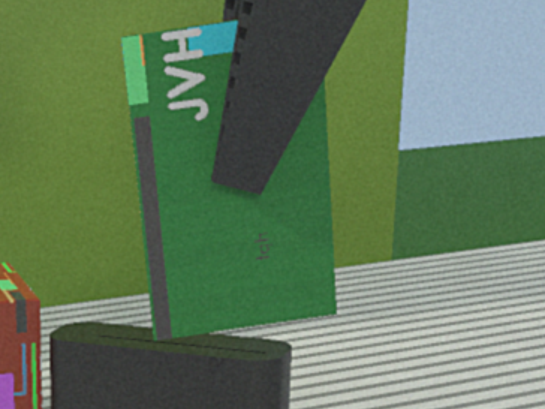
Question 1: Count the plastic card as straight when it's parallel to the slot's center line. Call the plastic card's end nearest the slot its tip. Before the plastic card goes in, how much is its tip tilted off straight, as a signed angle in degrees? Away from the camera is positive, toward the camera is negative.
+3.2°
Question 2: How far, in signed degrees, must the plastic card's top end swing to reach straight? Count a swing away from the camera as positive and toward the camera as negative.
+3.2°
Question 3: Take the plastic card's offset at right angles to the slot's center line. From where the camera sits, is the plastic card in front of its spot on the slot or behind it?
in front
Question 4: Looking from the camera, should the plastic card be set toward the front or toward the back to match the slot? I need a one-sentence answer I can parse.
It should be set toward the back.
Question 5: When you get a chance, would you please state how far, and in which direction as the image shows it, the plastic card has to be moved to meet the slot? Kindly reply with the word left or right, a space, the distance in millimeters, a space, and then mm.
left 19.5 mm
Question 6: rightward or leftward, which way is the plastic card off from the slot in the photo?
rightward
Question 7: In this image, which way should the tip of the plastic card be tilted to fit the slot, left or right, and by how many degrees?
Left, 6.1 degrees
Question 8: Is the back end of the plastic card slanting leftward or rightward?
It slants leftward.
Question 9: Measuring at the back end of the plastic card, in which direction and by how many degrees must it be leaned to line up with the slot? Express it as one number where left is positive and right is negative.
-6.1°
